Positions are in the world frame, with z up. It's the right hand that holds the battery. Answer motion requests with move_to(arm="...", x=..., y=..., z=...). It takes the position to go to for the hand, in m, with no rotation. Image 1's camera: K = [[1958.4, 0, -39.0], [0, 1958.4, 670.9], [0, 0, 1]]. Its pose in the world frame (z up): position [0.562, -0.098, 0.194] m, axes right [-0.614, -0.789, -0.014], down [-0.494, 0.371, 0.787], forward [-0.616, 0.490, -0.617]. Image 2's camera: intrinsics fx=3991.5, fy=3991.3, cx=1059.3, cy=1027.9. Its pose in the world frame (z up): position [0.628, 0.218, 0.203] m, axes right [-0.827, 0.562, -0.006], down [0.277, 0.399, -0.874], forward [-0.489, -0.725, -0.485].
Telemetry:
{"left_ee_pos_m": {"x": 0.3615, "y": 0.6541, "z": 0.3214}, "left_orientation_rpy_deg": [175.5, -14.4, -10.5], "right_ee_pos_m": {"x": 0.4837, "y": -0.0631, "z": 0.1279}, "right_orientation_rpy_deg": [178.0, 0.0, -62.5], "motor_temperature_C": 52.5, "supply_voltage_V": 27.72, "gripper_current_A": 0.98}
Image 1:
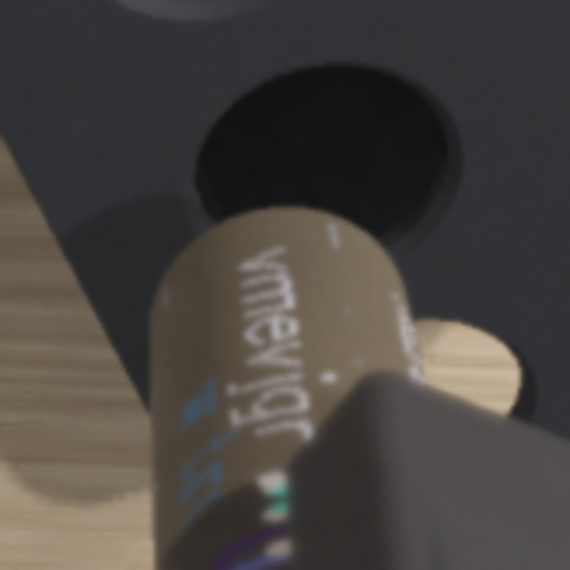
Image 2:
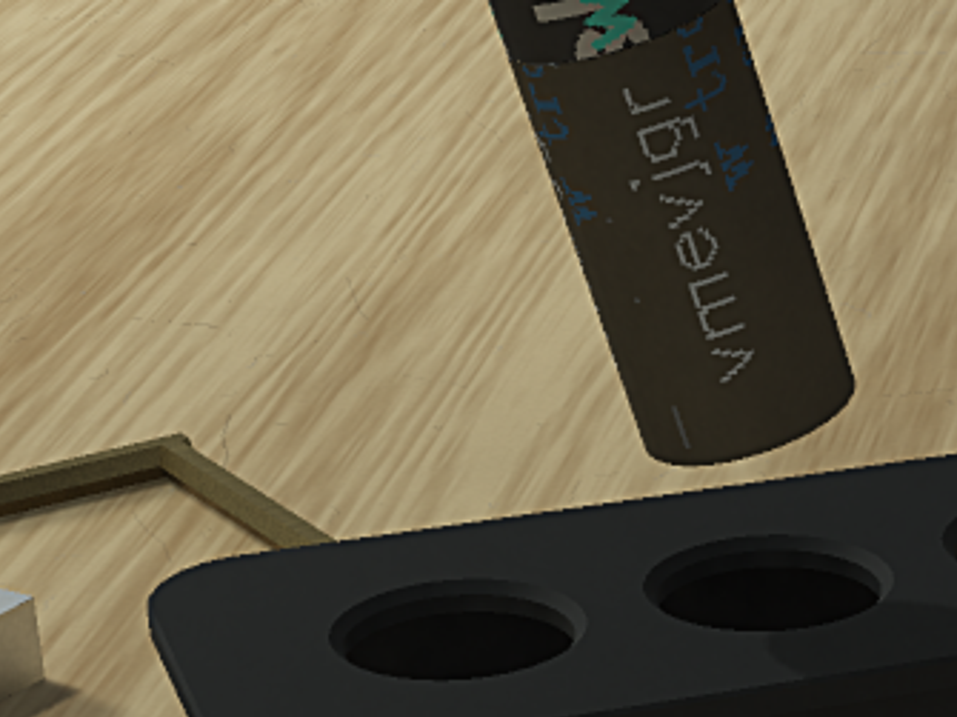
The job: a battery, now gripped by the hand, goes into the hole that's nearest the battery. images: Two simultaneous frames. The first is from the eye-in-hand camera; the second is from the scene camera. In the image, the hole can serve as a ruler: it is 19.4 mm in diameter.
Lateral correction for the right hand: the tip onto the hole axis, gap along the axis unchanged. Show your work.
Now at {"x": 0.4837, "y": -0.0631, "z": 0.1279}
Move by {"x": -0.0030, "y": -0.0037, "z": 0.0000}
x: 0.4837 - 0.0030 = 0.4807
y: -0.0631 - 0.0037 = -0.0668
z: 0.1279 + 0.0000 = 0.1279
Answer: move_to(arm="right", x=0.4807, y=-0.0668, z=0.1279)
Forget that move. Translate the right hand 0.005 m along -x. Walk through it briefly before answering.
Now at {"x": 0.4837, "y": -0.0631, "z": 0.1279}
Move by {"x": -0.0050, "y": 0.0000, "z": 0.0000}
x: 0.4837 - 0.0050 = 0.4787
y: -0.0631 + 0.0000 = -0.0631
z: 0.1279 + 0.0000 = 0.1279
Answer: move_to(arm="right", x=0.4787, y=-0.0631, z=0.1279)
